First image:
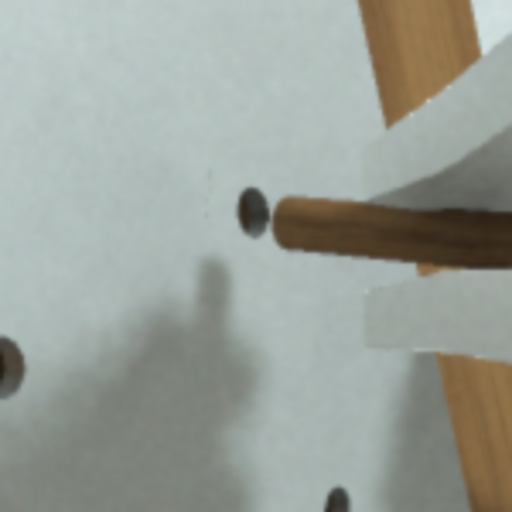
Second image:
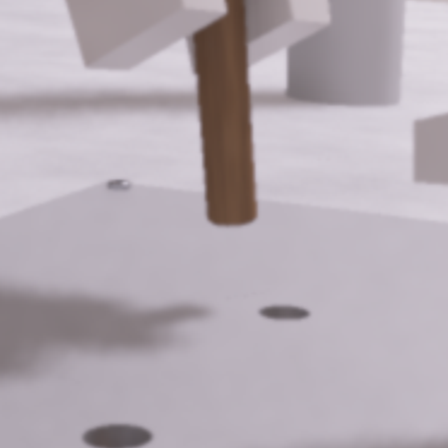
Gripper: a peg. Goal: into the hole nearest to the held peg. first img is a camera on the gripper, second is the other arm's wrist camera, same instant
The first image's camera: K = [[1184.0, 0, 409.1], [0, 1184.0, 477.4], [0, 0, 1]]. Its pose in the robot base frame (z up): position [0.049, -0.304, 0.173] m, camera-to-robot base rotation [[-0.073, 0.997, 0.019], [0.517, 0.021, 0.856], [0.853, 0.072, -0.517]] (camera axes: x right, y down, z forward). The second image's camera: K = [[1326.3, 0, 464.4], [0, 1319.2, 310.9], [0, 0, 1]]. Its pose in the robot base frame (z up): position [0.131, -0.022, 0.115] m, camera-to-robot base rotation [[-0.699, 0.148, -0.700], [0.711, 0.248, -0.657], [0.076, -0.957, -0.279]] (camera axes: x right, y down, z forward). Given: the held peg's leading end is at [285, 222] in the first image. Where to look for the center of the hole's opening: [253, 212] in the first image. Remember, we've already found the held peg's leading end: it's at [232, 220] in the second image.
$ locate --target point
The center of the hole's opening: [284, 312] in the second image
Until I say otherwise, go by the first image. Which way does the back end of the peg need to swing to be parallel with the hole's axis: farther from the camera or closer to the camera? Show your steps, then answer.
Tip at [285, 222]
30 mm back along its center line: [474, 239]
If it were straight, that would be at [478, 213]
The difference has a component of 3.4 px closer to the camera
At about 3.83 px/mm, that's 3.4 / 3.83 = 0.9 mm
Its back end leans asin(0.9 / 30) = 2° that way, so its tip points farther from the camera
=> farther
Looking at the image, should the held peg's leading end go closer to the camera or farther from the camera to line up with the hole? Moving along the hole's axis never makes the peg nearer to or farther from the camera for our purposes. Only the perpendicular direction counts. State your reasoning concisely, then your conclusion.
The first image: tip at [285, 222], hole at [253, 212]
The second image: tip at [232, 220], hole at [284, 312]
Let g be the gap along the axis, d the offset away from the first image's camera, and s the offset downward in the first image
s ≈ 1.6 mm
In the first image it looks 4.2 mm out along the axis: 0.78 g + 0.62 d = 4.2
In the second image it looks 13.0 mm out along the axis: 0.96 g - 0.18 d - 0.23 s = 13.0
Solving: g = 12.3 mm, d = -8.7 mm
=> farther
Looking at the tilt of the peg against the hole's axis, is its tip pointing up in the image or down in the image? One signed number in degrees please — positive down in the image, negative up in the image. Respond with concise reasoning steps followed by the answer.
Tip at [285, 222]
30 mm back along its center line: [474, 239]
If it were straight, that would be at [478, 213]
The difference has a component of 26.3 px down in the image
At about 8.24 px/mm, that's 26.3 / 8.24 = 3.2 mm
Its back end leans asin(3.2 / 30) = 6° that way, so its tip points up in the image
=> -6
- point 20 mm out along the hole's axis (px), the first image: [366, 206]
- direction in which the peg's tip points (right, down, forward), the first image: [-0.84, -0.18, 0.52]
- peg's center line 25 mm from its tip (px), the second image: [220, 46]
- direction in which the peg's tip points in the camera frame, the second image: [0.00, 0.94, 0.35]
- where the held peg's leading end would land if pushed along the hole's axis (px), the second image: [230, 302]
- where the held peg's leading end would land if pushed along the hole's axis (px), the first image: [216, 226]
